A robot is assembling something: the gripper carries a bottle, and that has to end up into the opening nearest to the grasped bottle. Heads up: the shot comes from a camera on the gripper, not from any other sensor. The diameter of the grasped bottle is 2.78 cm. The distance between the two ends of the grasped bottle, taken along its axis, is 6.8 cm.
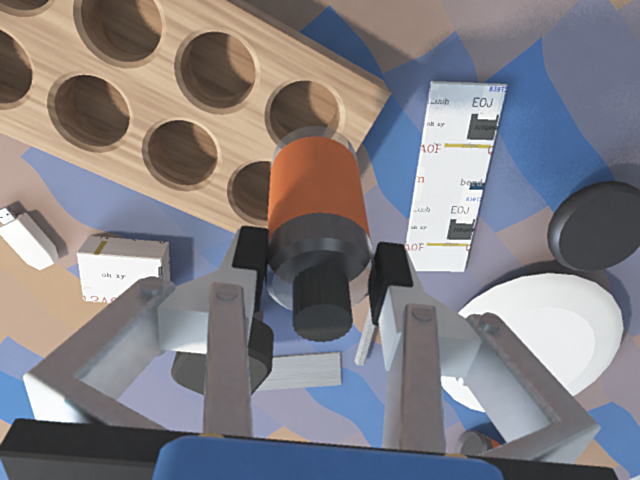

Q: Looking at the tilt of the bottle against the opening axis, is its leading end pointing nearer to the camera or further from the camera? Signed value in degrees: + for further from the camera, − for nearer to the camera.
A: -12
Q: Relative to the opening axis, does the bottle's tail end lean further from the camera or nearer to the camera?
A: Further
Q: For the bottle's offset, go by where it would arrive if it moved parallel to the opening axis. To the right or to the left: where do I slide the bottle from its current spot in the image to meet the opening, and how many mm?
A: To the left, 2.1 mm
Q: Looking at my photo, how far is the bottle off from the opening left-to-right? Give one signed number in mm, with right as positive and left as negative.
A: +2.1 mm
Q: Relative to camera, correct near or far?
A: Near
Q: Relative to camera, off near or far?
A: Far
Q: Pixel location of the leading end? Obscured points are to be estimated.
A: [314, 160]
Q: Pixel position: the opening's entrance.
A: [304, 117]
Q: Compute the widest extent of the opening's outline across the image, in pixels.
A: 71 px
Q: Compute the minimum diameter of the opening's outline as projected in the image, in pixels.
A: 70 px
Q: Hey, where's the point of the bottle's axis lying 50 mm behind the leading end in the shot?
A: [319, 268]
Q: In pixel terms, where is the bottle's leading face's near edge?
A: [311, 128]
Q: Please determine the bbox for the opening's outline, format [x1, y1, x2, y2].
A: [269, 81, 340, 151]
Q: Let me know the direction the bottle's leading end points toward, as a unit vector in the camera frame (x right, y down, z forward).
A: [-0.04, -0.67, 0.74]
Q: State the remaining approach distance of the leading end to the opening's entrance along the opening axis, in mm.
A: 45.1 mm
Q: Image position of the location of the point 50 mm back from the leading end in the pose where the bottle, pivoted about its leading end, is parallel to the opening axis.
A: [321, 236]
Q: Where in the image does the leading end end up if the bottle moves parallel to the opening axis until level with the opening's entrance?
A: [310, 120]
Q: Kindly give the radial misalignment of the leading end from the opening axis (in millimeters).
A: 2.4 mm
